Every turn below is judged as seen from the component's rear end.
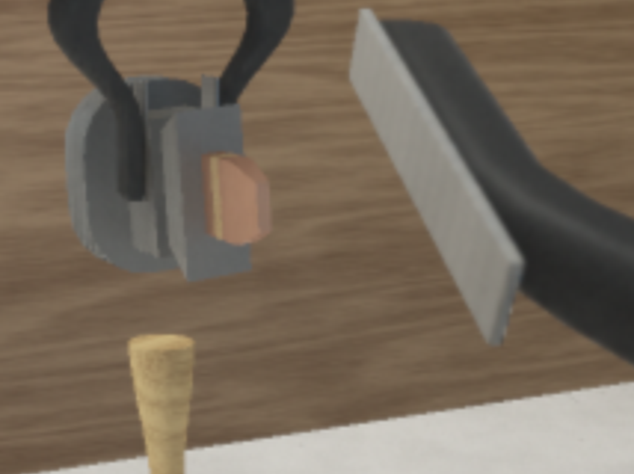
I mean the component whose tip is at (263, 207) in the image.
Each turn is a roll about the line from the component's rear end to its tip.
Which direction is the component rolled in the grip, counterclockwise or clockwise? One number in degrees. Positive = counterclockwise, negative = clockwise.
-4
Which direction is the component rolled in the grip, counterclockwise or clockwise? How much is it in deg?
4 degrees clockwise
